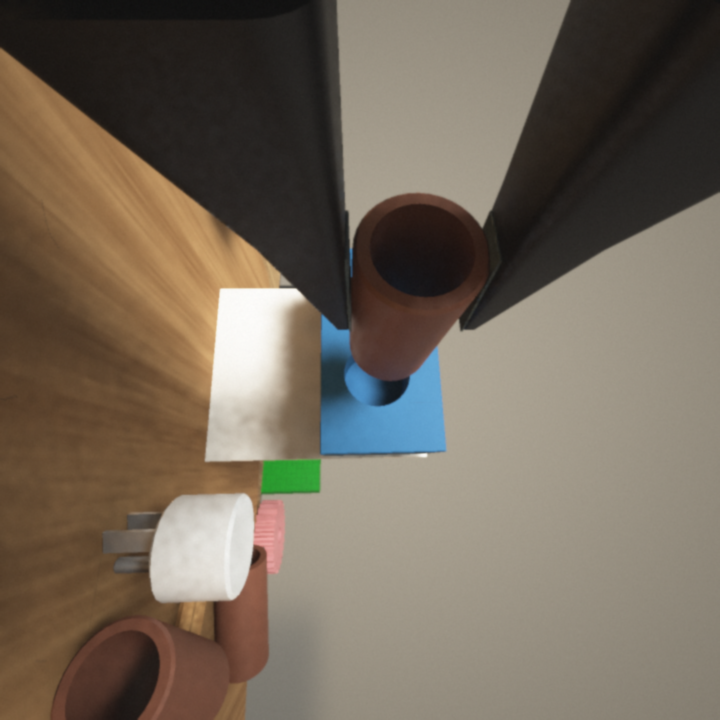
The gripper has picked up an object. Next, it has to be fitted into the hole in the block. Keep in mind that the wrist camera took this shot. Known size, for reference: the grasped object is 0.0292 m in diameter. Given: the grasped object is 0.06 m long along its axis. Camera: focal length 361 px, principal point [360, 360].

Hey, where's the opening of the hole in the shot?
[377, 373]
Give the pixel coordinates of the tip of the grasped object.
[389, 342]
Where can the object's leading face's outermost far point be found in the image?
[401, 307]
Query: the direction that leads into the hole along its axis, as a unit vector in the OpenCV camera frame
[-0.04, 0.27, 0.96]
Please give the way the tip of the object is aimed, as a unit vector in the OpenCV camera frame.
[-0.04, 0.27, 0.96]
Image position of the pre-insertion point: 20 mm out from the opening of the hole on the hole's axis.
[381, 361]
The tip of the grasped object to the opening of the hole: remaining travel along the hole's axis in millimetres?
Unclear from nearly end-on: roughly 26 to 44 mm. A look from the side would settle it.
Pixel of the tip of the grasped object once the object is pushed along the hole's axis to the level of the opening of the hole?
[381, 364]
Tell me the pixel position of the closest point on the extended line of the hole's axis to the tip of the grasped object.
[384, 353]
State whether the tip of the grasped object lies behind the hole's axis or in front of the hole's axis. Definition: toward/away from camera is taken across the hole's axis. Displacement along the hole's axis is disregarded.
Behind
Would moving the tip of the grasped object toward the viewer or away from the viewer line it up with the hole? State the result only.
Toward
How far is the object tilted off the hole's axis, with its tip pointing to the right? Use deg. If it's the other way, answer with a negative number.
0
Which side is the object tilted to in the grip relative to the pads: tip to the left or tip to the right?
Left
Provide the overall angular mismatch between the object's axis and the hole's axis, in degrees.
0
